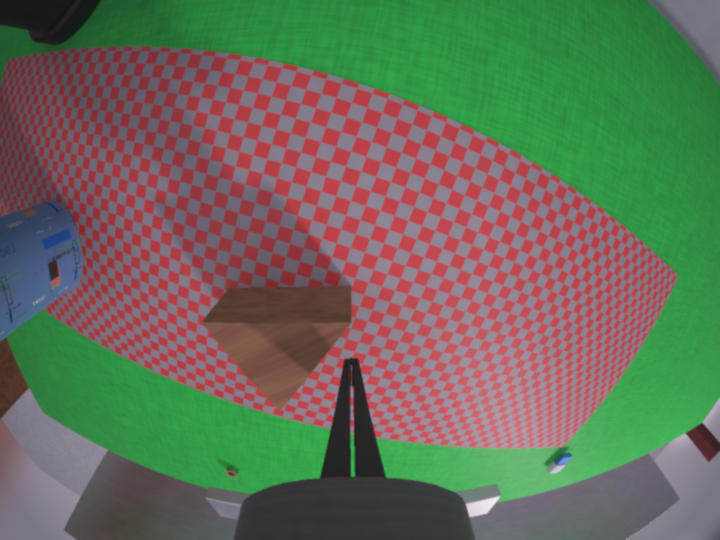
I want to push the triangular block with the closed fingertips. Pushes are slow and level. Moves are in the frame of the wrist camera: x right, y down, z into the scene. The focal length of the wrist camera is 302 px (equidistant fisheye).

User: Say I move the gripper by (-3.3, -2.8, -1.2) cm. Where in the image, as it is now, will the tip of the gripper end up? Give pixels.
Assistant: (290, 318)

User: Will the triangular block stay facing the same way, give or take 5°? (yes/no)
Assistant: no

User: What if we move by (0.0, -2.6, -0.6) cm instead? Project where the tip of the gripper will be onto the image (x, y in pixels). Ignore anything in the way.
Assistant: (351, 321)
